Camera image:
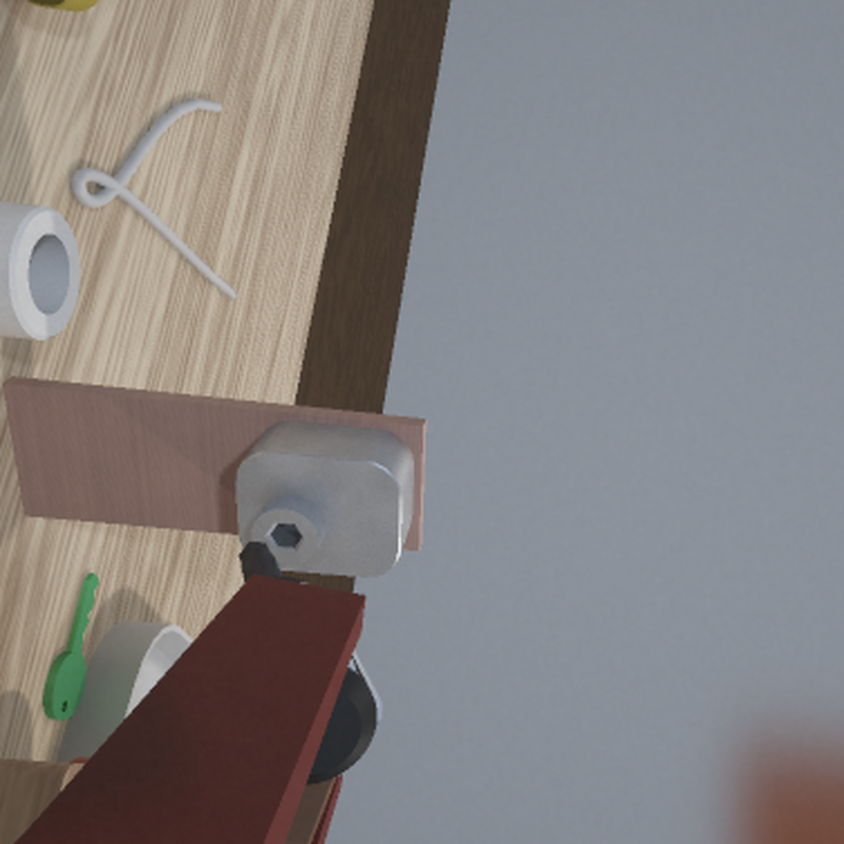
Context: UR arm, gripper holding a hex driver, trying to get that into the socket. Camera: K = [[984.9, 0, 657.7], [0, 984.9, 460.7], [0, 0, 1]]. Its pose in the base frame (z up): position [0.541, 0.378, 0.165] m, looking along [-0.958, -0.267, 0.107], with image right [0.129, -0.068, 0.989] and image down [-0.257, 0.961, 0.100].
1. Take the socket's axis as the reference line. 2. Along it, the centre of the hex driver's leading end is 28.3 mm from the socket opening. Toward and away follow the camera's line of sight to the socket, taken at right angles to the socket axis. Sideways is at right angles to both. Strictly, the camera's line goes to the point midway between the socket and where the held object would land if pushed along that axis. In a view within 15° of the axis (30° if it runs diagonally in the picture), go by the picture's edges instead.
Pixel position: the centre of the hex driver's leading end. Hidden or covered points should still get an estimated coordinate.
[255, 555]

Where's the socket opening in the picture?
[285, 537]

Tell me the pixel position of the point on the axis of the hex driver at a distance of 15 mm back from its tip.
[260, 569]

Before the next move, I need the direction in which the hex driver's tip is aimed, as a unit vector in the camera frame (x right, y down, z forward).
[-0.44, -0.14, 0.89]

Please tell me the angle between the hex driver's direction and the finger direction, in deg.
30°

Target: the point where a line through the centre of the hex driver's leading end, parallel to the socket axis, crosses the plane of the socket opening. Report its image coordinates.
[286, 502]

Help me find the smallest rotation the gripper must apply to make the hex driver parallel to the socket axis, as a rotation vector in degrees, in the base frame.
[-14, 16, 19]

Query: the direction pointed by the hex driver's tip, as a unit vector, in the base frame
[-0.87, -0.35, -0.36]

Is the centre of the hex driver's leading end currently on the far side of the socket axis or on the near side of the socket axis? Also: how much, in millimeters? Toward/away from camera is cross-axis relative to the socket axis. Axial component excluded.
near side, 10.9 mm

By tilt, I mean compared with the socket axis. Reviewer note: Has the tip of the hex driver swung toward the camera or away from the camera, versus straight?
The tip has swung 27° away from the camera.

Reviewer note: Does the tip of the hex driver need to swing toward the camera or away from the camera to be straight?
The tip needs to swing 27° toward the camera.

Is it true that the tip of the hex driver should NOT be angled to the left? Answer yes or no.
yes
